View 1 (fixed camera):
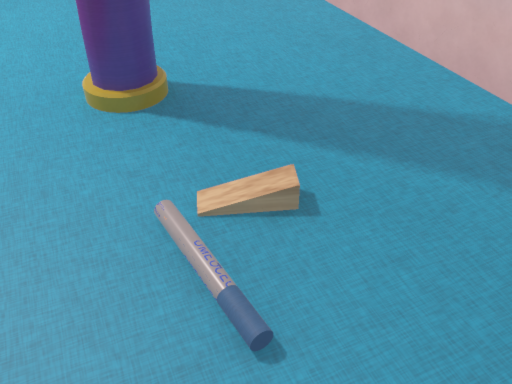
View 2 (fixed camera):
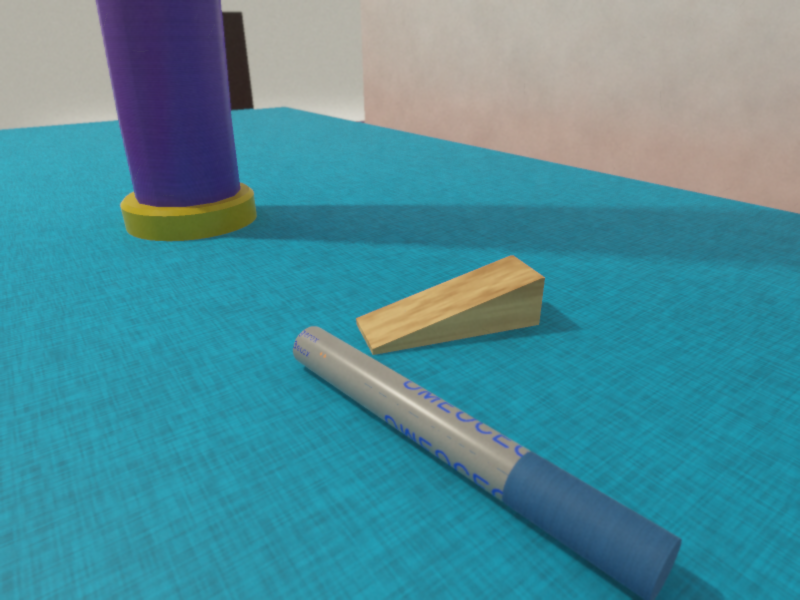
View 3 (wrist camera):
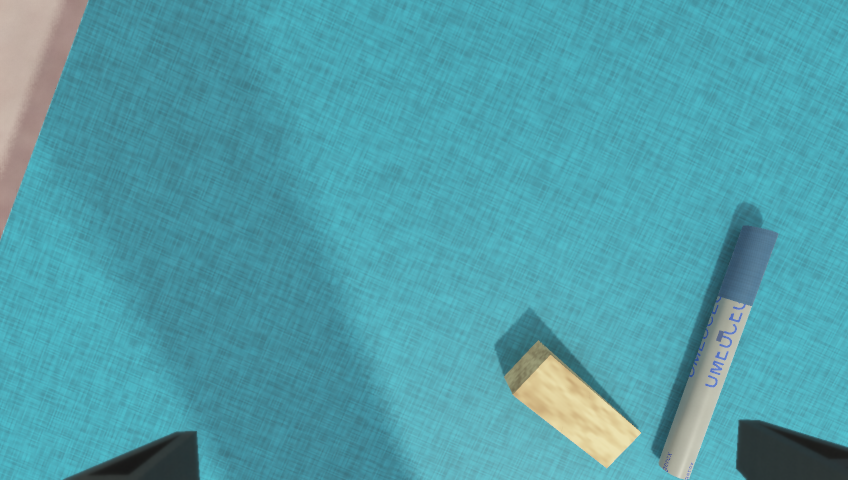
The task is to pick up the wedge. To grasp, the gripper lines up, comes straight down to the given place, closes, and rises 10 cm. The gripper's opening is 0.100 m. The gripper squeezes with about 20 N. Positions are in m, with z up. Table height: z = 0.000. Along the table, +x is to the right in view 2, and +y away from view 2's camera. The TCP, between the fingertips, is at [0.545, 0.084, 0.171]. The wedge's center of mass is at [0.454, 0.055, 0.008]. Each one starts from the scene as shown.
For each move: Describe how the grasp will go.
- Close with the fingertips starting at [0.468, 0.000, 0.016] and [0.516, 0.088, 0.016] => The fingers miss it, and close on air.
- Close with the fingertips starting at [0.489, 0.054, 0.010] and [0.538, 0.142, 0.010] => A finger hits the wedge on the way in.
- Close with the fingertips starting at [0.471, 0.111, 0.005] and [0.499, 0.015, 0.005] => It's held firmly, and lifts cleanly.
